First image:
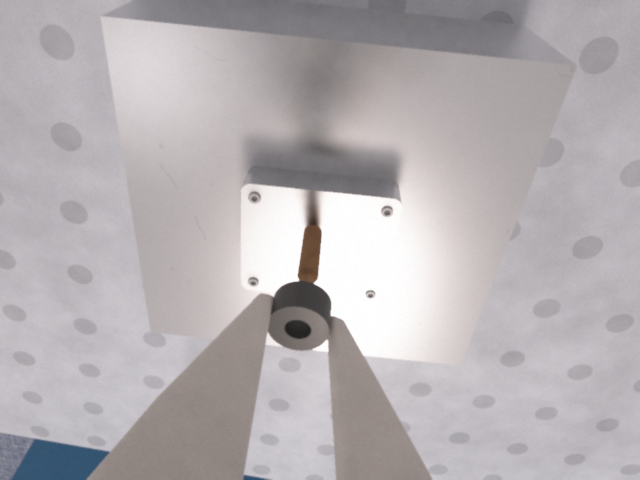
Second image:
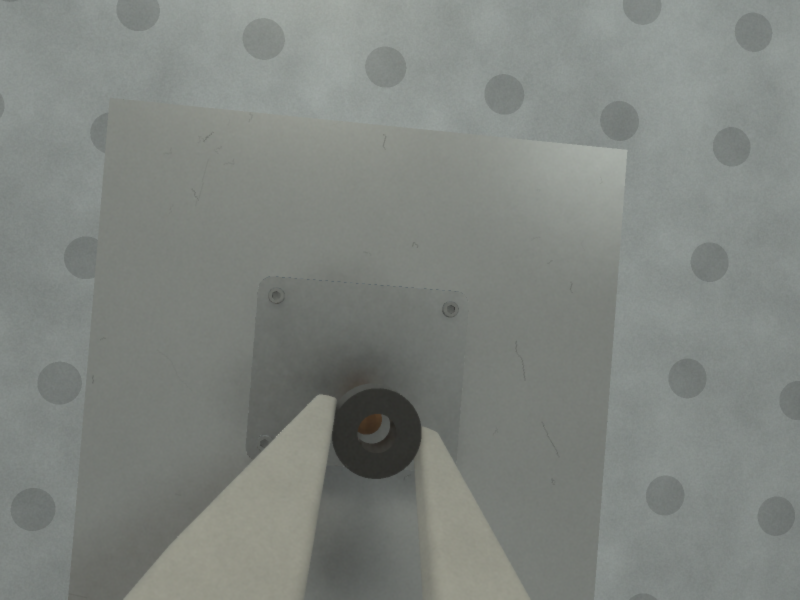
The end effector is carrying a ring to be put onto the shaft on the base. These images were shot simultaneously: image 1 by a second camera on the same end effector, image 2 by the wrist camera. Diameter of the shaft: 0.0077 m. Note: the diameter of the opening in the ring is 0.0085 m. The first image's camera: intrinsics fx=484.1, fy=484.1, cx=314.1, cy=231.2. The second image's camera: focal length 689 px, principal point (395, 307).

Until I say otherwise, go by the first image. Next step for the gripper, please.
Swing the ring's rear end 2° to the right, pivoting on its leading end. Shift the ring 1 mm to the right and 1 mm toward the viewer. Then slide it straight on.
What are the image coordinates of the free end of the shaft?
(307, 278)
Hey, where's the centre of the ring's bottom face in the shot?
(302, 302)
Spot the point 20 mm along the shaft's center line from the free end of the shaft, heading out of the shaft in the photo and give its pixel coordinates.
(302, 320)
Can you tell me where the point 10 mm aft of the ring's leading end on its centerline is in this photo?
(298, 324)
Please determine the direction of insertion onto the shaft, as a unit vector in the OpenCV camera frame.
[0.06, -0.57, 0.82]
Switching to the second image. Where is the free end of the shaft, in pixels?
(367, 420)
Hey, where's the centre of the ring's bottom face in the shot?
(372, 425)
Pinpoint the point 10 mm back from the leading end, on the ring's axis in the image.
(376, 432)
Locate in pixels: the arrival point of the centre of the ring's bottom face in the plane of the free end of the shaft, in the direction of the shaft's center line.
(369, 417)
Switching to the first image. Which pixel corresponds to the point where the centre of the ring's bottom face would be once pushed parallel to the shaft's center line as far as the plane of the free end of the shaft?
(305, 280)
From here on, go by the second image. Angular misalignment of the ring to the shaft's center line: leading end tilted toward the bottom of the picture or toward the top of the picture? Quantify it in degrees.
down, 1°
